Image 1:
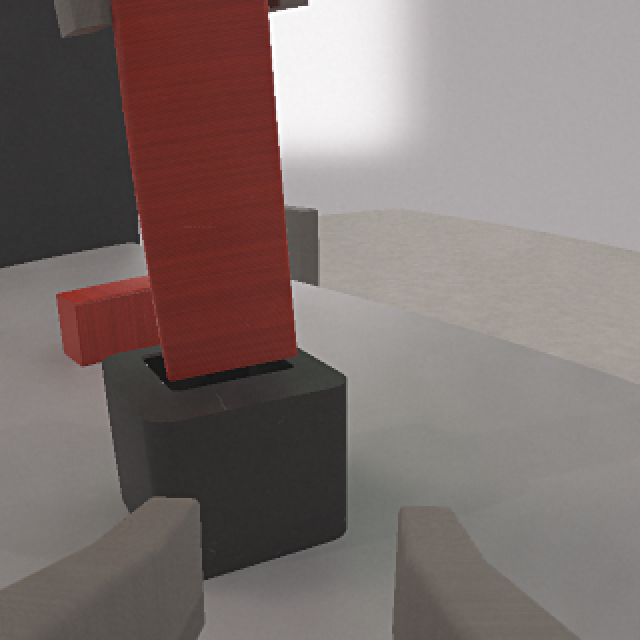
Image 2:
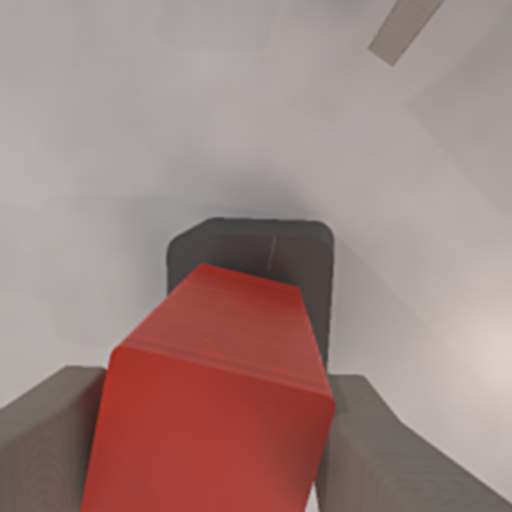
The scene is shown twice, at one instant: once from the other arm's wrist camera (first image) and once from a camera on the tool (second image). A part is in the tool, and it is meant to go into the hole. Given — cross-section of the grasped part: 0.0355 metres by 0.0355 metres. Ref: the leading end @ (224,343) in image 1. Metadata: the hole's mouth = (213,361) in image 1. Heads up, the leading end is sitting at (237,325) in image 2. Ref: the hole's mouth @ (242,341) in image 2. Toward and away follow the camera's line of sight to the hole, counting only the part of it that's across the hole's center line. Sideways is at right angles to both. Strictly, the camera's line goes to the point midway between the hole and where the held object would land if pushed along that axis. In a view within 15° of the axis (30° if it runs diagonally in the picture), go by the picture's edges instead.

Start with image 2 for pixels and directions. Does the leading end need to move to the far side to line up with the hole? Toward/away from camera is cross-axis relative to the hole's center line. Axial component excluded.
yes
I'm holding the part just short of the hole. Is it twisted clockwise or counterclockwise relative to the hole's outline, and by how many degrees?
Clockwise, 12 degrees.
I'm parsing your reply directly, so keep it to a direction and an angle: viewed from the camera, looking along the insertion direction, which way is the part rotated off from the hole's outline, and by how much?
clockwise 12°
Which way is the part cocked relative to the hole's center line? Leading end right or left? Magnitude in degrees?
3 deg left
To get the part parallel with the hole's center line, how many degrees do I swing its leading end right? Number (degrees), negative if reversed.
3
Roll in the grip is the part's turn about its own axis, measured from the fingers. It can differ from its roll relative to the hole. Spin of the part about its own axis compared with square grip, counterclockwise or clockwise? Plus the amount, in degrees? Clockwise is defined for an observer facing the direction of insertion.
12 deg clockwise
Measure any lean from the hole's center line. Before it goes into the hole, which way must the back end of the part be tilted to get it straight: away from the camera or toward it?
The back end must be tilted 6° away from the camera.
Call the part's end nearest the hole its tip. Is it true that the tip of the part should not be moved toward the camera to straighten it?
No
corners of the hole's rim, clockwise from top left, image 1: (141,356), (246,337), (293,367), (174,391)
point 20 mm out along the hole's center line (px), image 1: (209,296)
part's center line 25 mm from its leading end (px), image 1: (212,261)
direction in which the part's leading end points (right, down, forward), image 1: [0.05, 0.82, 0.57]
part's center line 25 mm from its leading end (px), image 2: (233,342)
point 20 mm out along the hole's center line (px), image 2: (233,360)
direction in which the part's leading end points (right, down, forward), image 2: [0.03, -0.25, 0.97]
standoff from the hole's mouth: 7 mm
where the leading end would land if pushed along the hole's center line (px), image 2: (241,319)
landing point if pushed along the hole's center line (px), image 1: (225,368)
